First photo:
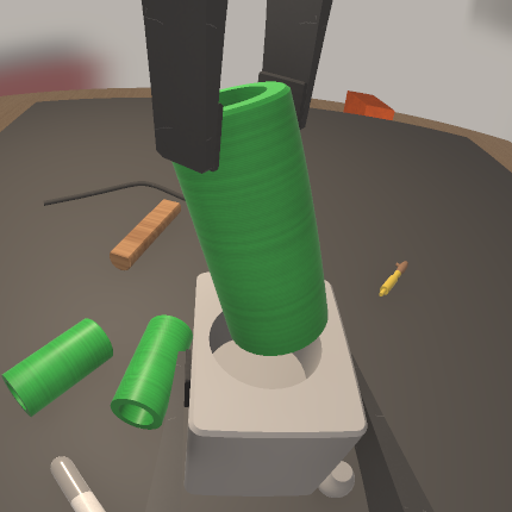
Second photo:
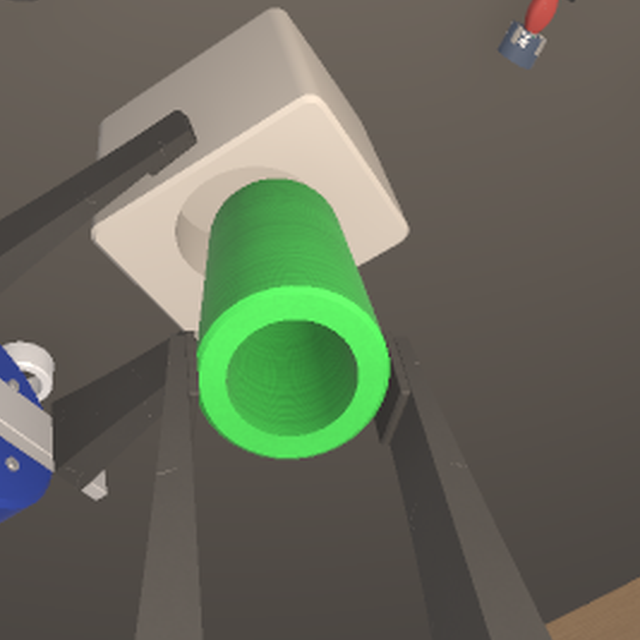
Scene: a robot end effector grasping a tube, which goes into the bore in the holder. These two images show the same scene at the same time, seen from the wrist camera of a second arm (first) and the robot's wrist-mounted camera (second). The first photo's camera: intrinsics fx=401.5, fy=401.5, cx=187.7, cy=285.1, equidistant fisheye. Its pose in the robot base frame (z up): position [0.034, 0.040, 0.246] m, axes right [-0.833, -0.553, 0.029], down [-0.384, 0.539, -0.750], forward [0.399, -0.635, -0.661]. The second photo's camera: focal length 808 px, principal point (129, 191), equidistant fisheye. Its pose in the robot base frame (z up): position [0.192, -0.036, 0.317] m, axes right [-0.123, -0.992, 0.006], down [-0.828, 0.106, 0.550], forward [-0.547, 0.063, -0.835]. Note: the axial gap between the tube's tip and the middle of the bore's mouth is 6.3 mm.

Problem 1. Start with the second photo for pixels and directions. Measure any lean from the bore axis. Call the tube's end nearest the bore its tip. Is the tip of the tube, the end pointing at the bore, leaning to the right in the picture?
Yes

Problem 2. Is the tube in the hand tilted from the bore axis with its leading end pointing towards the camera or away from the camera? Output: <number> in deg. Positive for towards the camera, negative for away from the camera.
-20

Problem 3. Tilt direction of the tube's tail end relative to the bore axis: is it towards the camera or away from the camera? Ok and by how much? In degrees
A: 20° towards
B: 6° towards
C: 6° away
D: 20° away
A

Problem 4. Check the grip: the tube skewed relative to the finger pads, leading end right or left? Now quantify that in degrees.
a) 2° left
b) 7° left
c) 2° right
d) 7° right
d

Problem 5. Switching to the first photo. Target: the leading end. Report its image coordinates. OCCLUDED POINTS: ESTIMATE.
(278, 318)

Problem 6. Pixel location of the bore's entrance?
(266, 340)

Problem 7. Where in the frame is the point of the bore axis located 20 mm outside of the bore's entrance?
(277, 300)

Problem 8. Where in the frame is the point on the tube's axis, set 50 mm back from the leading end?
(247, 189)

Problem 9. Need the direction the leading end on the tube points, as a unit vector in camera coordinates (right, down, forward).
[0.30, 0.78, 0.55]

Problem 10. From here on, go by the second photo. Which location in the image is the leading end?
(275, 242)

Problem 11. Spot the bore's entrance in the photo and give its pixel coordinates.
(250, 229)

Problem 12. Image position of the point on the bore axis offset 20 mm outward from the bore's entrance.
(258, 277)

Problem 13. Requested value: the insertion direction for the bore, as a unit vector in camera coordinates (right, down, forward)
[0.01, -0.56, 0.83]

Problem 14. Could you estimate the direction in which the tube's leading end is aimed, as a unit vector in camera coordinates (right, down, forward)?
[0.13, -0.26, 0.96]

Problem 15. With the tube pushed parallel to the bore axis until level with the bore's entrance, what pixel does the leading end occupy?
(272, 228)

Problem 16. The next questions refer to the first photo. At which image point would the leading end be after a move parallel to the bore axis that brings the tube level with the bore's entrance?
(274, 330)

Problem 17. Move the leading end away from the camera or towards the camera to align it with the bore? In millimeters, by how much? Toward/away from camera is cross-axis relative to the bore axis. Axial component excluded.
Towards, 6 mm
